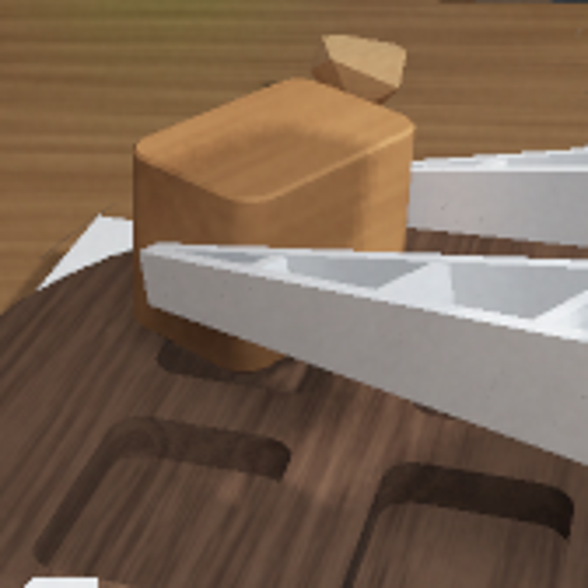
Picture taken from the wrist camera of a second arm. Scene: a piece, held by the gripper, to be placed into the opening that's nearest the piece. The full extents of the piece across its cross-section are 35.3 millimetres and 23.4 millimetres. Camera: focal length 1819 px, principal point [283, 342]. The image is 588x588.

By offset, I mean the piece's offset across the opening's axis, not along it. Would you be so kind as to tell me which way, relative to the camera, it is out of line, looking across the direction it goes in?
Toward the camera
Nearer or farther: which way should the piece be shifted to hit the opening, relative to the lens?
Farther
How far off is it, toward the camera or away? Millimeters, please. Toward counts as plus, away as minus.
+4 mm
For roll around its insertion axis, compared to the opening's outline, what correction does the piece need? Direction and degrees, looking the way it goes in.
Counterclockwise 28°
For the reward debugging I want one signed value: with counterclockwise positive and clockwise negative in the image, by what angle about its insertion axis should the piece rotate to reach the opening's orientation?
28°
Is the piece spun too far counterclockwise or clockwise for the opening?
Clockwise
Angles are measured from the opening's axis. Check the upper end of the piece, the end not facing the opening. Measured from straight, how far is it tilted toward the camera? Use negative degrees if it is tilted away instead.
3°
